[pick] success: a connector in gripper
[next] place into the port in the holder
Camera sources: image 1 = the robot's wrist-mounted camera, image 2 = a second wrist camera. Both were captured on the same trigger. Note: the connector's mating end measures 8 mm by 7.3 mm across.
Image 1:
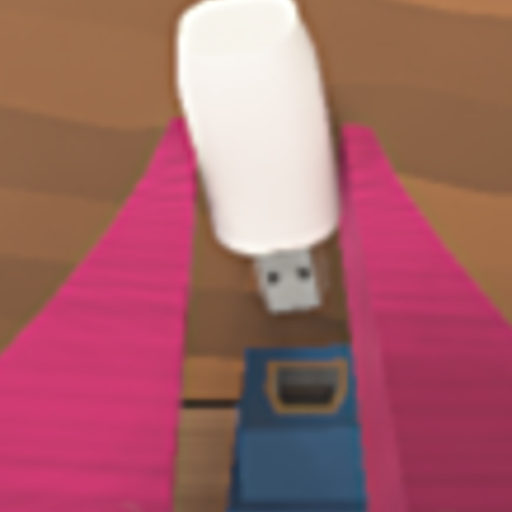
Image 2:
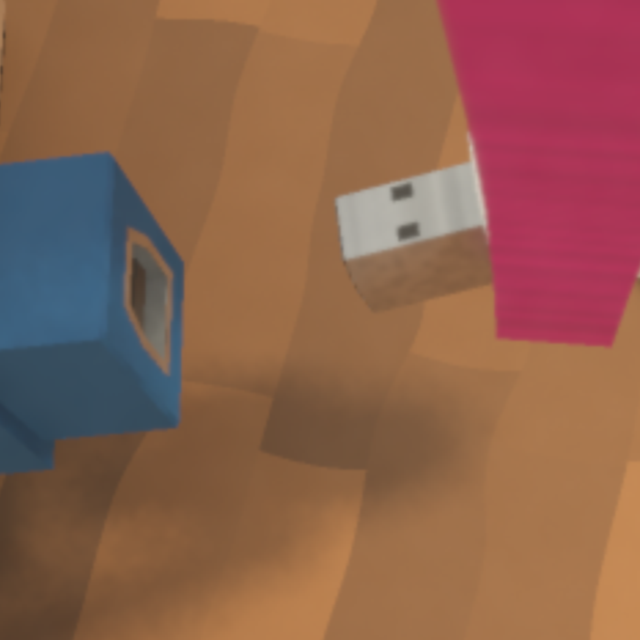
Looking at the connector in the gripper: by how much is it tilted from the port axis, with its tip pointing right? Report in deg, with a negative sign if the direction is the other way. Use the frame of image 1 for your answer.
6.1

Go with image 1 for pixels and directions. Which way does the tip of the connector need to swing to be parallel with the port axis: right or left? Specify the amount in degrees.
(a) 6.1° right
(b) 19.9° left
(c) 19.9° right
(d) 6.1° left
d

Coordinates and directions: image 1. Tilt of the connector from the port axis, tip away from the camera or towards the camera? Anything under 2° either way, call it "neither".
Away

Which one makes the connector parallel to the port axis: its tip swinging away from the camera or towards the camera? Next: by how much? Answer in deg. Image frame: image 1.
Towards, 5.1°

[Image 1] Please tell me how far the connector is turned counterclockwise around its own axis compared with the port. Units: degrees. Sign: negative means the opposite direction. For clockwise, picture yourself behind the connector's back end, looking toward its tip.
3.9

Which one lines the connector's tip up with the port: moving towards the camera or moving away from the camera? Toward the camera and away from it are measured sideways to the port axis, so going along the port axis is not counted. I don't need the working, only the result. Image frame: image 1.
Away

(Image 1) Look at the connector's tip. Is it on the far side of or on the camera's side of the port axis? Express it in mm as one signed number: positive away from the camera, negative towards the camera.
-2.4

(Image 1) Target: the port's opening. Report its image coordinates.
(307, 386)

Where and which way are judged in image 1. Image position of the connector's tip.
(294, 288)

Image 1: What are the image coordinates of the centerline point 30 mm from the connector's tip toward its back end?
(251, 88)

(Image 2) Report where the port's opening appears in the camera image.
(148, 296)

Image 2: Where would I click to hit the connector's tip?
(352, 251)

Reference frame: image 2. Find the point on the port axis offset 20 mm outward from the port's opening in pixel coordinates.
(376, 272)

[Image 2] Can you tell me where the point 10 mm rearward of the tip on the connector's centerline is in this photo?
(467, 221)

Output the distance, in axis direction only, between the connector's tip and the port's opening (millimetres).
18.5 mm

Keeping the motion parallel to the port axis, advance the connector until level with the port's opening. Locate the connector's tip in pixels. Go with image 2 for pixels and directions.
(137, 274)

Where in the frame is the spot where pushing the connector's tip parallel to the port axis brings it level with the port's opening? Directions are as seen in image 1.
(301, 399)
